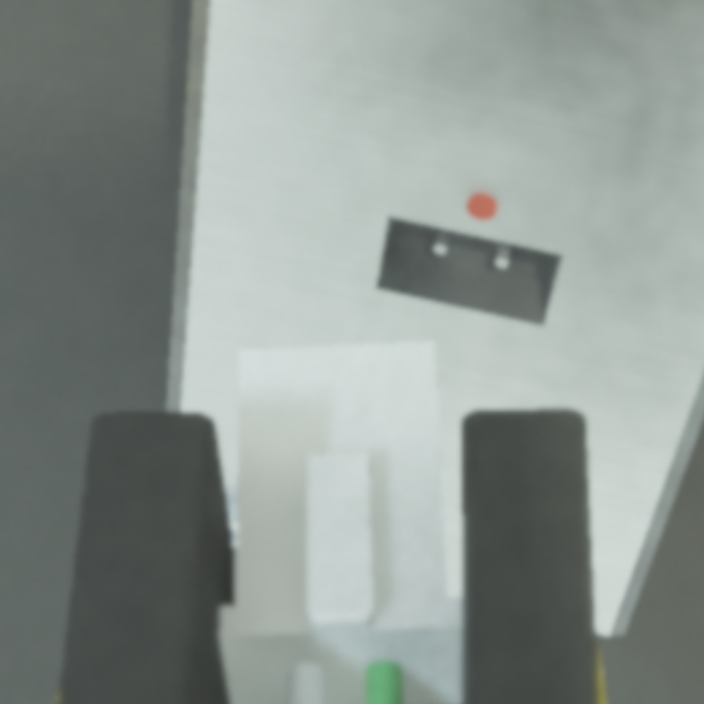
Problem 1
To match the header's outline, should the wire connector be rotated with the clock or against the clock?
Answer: with
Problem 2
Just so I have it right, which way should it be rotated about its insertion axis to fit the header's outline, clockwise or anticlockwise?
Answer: Clockwise
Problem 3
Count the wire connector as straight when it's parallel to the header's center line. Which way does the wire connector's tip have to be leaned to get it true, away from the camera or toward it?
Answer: Toward
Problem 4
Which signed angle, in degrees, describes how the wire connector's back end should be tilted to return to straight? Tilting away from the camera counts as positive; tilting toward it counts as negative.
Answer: +4°
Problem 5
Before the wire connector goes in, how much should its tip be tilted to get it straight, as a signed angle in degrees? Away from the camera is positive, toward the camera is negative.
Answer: -4°
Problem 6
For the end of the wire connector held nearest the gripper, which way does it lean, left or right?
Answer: right
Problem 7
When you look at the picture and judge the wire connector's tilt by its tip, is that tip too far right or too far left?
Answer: The tip is too far left.
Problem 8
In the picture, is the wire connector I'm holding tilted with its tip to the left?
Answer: Yes
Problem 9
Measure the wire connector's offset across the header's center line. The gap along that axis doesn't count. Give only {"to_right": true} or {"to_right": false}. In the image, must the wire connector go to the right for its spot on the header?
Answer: {"to_right": true}
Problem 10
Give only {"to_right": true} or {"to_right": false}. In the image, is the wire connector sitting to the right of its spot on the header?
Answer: {"to_right": false}
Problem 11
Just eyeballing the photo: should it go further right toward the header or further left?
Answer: It should go further right.
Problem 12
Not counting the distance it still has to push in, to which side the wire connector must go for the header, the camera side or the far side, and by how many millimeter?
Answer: To the far side, 5.1 mm.
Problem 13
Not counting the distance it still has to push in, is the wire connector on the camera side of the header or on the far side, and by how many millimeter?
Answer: On the camera side, 5.1 mm.
